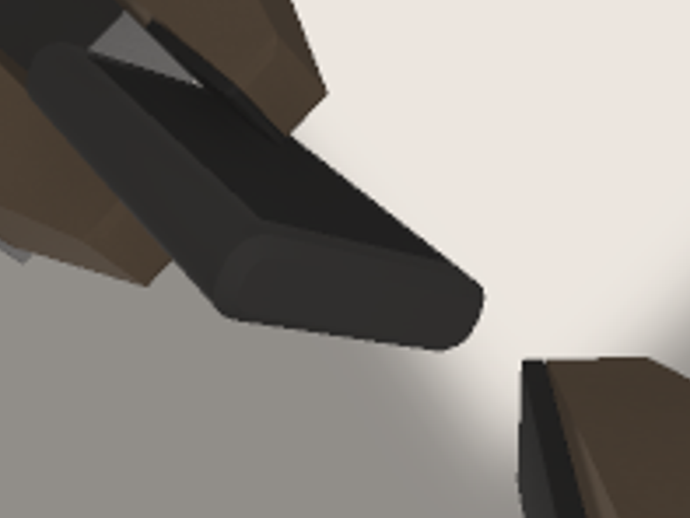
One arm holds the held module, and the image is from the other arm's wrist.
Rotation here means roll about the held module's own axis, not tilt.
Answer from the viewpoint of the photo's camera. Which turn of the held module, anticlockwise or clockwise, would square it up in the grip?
clockwise
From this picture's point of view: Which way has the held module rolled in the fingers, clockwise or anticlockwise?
anticlockwise
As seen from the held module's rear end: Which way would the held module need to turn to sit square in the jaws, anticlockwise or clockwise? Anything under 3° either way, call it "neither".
anticlockwise
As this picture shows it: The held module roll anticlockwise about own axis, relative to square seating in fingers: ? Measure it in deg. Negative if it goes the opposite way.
23.7
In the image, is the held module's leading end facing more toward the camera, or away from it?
toward
